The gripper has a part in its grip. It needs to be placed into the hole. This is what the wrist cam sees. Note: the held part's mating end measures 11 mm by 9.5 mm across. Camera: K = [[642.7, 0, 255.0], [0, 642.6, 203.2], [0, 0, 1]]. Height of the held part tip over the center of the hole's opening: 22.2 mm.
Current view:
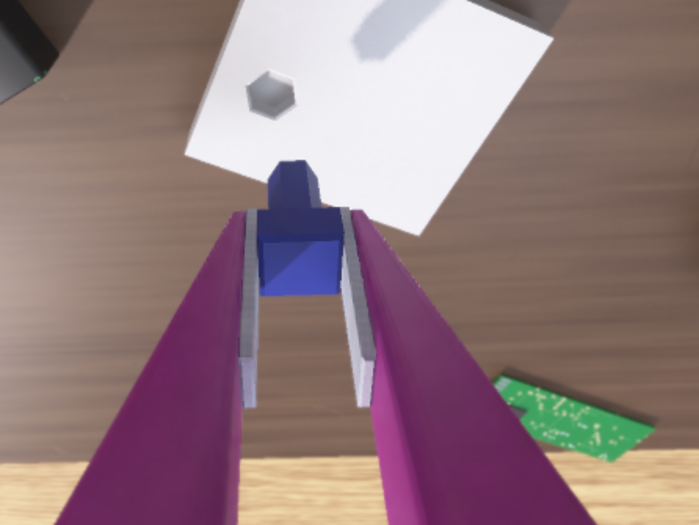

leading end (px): (292, 177)
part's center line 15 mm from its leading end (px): (296, 221)
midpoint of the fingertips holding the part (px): (297, 229)
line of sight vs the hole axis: 25 degrees
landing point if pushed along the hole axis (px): (289, 130)
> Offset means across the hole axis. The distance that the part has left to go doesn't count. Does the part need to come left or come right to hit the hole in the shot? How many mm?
Left, 3.9 mm
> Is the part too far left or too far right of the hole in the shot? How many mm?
Right, 3.9 mm
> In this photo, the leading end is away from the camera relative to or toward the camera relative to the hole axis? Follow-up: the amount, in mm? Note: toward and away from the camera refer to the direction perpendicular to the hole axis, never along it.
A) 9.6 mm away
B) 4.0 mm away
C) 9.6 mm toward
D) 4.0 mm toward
A
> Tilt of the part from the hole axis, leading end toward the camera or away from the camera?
toward
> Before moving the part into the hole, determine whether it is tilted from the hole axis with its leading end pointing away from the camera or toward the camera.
toward
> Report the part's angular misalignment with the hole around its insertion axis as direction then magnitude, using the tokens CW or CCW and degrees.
CCW 24
